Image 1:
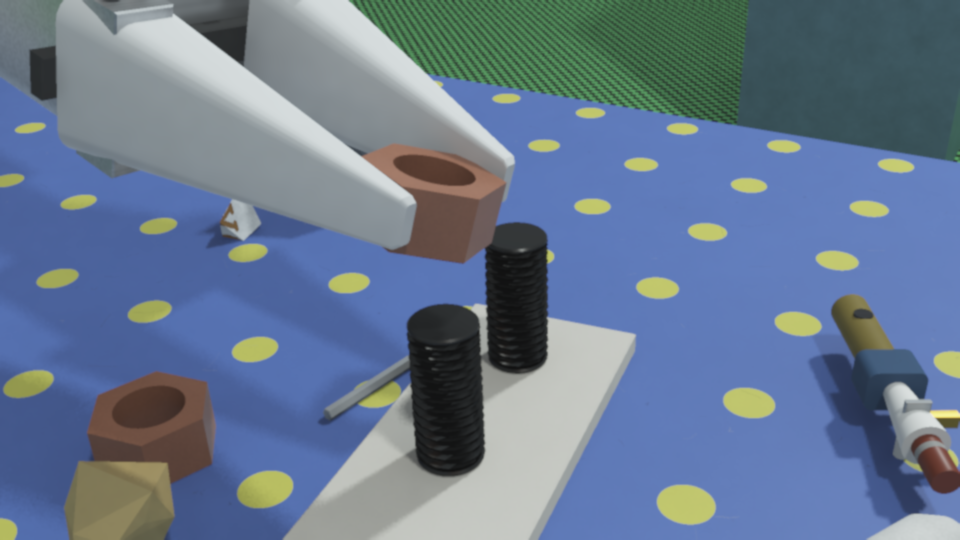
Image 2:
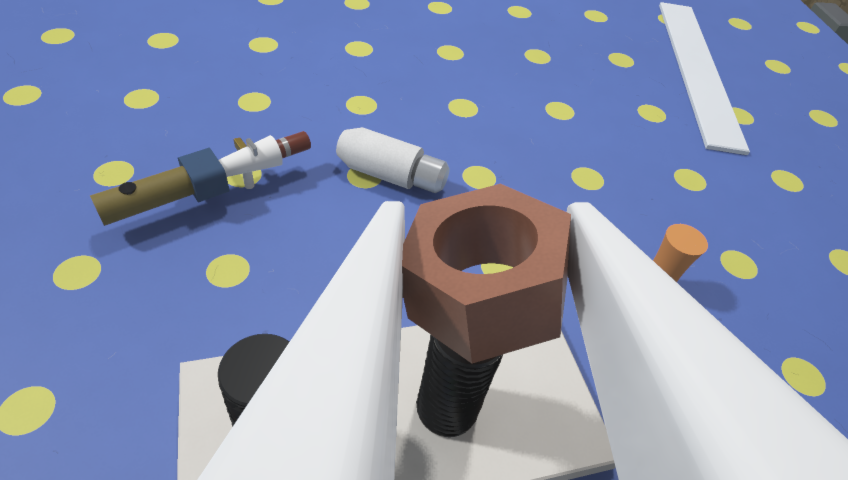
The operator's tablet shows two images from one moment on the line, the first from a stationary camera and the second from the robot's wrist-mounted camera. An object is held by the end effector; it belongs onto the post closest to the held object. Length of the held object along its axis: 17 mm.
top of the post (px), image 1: (442, 321)
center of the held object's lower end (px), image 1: (420, 232)
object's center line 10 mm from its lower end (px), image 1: (428, 196)
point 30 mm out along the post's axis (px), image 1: (436, 218)
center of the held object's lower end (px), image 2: (489, 296)
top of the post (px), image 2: (470, 332)
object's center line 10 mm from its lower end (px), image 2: (486, 263)
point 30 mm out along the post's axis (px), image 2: (493, 259)
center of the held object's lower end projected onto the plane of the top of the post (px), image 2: (470, 352)
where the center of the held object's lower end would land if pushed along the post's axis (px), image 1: (426, 314)

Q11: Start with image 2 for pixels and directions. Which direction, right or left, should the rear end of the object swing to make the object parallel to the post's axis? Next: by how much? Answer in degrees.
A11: 15.3° right

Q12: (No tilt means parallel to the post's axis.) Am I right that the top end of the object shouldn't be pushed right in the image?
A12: No

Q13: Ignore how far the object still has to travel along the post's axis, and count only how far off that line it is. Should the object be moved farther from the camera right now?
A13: Yes

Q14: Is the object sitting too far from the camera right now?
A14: No

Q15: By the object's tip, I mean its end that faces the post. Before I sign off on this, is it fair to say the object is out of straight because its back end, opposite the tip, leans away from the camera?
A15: Yes

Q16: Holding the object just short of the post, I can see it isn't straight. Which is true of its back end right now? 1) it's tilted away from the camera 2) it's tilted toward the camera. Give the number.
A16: 1
